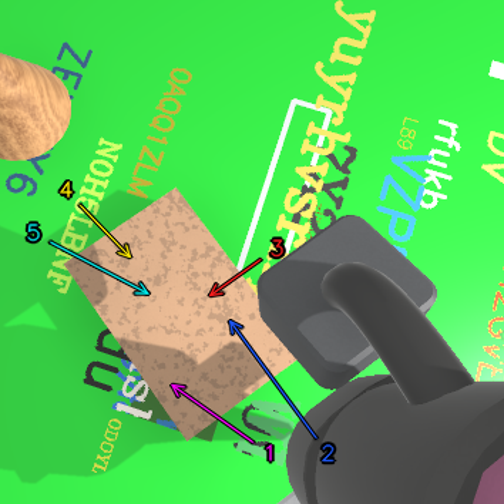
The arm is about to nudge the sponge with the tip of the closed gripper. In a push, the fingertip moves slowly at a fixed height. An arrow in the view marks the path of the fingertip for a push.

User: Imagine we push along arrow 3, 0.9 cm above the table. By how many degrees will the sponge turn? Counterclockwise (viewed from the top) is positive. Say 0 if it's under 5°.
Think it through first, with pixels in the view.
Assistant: The push goes from (260, 259) to (210, 295).
In the view, it goes mostly left.
The center of mass is at (182, 313).
The push's line passes through the center of mass.
Pushing left, through the center of mass, slides it with almost no turn.
Answer: 0
